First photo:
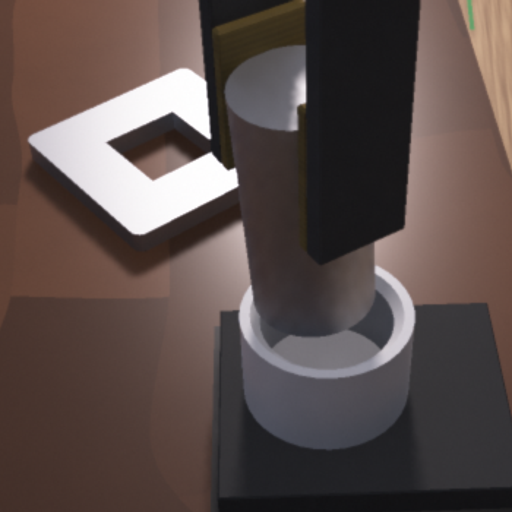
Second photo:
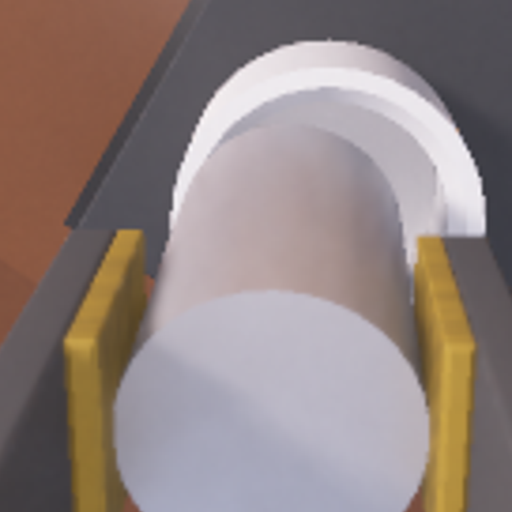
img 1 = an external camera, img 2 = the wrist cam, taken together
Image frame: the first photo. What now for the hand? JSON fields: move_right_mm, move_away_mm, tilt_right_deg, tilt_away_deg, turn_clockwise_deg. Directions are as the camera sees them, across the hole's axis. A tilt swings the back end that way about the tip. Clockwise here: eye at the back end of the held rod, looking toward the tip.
{"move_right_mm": 2.7, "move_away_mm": -3.5, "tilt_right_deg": 3, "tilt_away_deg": 1, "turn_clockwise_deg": 0}
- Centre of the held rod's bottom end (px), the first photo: [314, 292]
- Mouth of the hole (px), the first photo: [327, 313]
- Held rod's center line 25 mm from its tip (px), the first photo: [306, 199]
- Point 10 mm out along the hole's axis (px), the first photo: [327, 277]
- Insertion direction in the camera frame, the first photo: [0.00, 0.69, 0.72]
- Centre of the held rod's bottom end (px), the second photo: [290, 233]
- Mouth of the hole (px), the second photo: [329, 225]
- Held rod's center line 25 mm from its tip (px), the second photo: [282, 316]
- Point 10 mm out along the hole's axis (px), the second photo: [330, 249]
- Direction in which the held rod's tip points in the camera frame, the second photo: [-0.02, -0.41, 0.91]
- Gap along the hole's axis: 3 mm
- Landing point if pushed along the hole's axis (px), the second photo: [290, 227]
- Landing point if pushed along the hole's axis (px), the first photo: [314, 301]
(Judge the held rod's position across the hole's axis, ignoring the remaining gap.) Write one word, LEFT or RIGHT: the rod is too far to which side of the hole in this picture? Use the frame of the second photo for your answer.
LEFT
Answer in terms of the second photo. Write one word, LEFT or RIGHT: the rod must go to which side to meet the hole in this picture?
RIGHT
